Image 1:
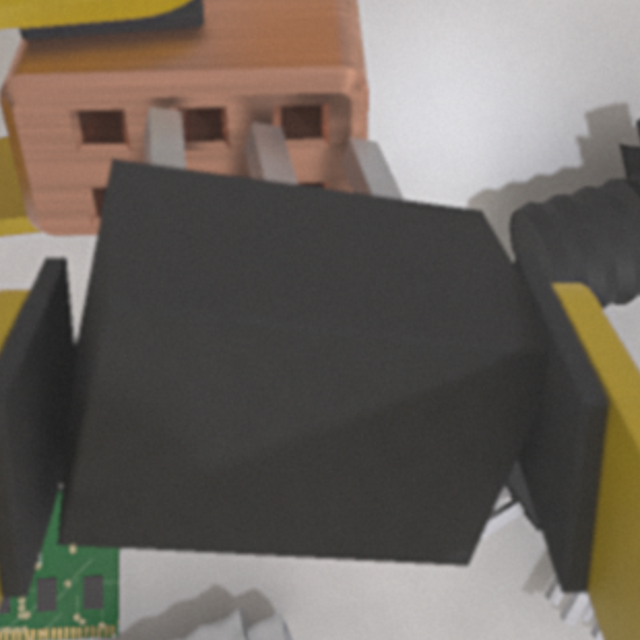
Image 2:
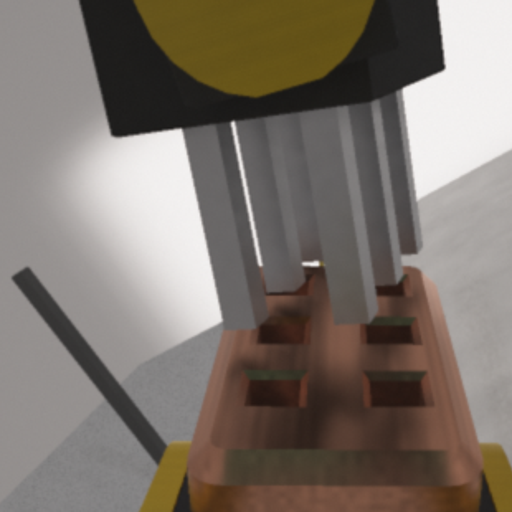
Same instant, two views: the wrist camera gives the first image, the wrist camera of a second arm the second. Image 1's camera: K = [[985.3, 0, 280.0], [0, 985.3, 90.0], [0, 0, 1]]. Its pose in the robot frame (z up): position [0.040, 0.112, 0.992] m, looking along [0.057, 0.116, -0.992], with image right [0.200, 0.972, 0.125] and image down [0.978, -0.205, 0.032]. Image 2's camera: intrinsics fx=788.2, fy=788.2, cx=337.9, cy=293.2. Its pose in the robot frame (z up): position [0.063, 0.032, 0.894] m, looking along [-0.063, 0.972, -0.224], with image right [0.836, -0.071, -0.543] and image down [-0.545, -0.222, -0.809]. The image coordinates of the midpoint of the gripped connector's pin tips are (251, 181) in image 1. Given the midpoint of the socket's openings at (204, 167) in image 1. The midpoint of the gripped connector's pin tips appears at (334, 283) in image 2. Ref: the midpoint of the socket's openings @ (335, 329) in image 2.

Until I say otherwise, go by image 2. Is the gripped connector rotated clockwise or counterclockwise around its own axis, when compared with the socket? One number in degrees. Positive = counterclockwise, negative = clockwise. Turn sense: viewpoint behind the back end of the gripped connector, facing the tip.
-16.1
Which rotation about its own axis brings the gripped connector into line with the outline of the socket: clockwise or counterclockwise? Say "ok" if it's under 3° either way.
counterclockwise
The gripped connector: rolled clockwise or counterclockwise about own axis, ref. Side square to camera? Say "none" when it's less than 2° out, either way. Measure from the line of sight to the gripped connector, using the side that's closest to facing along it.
clockwise
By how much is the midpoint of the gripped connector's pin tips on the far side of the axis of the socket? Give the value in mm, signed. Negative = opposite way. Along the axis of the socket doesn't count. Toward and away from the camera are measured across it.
6
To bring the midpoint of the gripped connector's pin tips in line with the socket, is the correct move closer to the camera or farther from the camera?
closer
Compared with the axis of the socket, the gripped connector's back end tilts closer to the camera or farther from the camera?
farther
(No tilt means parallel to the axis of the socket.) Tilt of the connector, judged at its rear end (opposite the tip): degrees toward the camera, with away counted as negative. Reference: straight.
-8.2°
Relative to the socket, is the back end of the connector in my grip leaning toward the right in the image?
No
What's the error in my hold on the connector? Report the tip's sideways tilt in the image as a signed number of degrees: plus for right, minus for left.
9.3°
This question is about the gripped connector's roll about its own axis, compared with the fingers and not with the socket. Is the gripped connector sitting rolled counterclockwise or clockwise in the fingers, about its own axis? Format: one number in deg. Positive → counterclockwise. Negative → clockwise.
-14.5
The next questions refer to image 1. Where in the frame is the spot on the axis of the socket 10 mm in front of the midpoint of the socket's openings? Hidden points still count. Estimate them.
(199, 224)
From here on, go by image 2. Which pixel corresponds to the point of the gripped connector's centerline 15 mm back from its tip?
(313, 154)
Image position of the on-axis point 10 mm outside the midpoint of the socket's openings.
(335, 245)
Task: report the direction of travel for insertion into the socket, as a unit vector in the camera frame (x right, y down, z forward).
[-0.01, 0.90, 0.43]
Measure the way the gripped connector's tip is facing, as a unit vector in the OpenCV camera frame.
[0.16, 0.94, 0.29]
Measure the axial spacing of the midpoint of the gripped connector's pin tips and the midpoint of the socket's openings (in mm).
3
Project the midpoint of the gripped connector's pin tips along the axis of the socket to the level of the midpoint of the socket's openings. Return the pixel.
(334, 306)
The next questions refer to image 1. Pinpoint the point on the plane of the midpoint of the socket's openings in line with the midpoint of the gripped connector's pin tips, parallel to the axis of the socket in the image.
(252, 165)
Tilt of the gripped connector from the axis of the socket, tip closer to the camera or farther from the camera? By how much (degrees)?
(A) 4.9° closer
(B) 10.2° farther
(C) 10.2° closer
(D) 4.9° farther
B
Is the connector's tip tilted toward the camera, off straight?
No.
